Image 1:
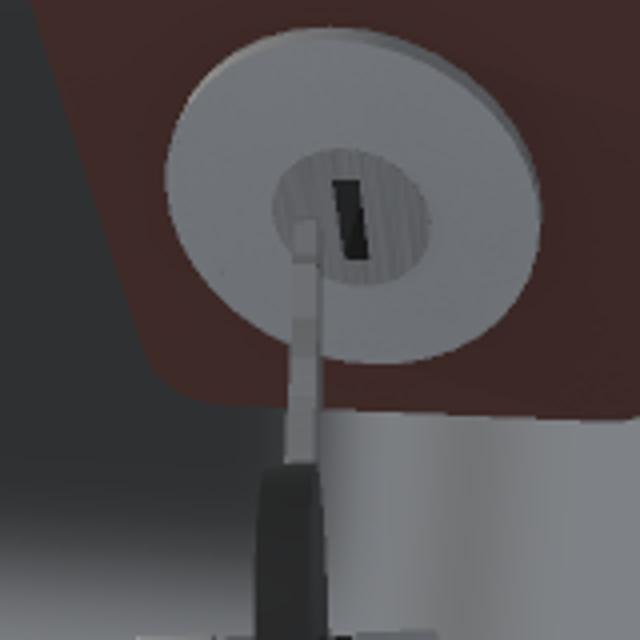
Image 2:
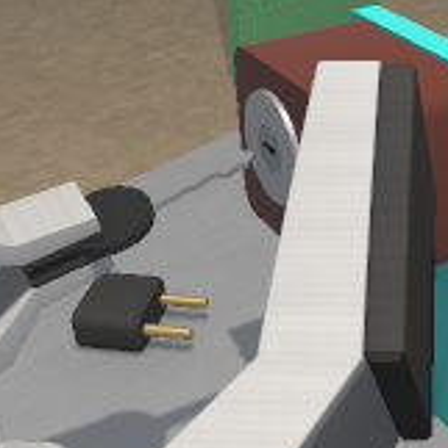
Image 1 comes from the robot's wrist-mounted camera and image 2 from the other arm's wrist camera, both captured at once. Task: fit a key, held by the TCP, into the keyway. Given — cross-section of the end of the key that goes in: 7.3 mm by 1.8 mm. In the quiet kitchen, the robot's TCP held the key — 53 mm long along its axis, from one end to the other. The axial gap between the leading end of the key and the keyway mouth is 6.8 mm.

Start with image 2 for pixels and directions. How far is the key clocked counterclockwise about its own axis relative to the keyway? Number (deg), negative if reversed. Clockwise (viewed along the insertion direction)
-5.2

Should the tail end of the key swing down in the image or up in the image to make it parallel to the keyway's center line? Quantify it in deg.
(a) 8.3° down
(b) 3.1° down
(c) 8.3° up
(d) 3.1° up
c

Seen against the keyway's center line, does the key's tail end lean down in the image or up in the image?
down

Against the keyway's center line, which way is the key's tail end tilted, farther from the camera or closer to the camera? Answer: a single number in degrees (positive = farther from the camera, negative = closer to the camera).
5.6

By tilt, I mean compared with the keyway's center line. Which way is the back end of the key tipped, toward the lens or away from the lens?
Away from the lens

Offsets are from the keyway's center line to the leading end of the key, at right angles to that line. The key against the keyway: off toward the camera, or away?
toward the camera

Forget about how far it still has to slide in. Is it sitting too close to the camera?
Yes
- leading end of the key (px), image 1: (309, 228)
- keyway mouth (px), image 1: (351, 220)
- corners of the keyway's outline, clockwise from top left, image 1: (332, 179), (359, 179), (369, 259), (344, 258)
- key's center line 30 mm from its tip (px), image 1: (301, 526)
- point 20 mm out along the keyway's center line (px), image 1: (304, 389)
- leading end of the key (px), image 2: (252, 155)
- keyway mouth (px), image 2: (269, 148)
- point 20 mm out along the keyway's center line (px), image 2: (199, 167)
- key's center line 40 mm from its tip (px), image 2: (110, 219)
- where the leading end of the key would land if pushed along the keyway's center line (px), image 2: (276, 148)
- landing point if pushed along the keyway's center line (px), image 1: (325, 175)
